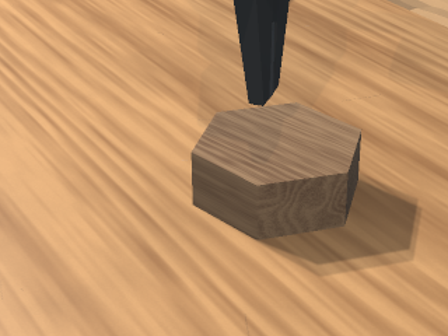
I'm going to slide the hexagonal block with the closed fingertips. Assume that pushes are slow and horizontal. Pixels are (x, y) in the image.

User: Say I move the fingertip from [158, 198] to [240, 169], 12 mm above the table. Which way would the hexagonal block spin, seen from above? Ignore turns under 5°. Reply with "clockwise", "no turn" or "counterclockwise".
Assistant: clockwise
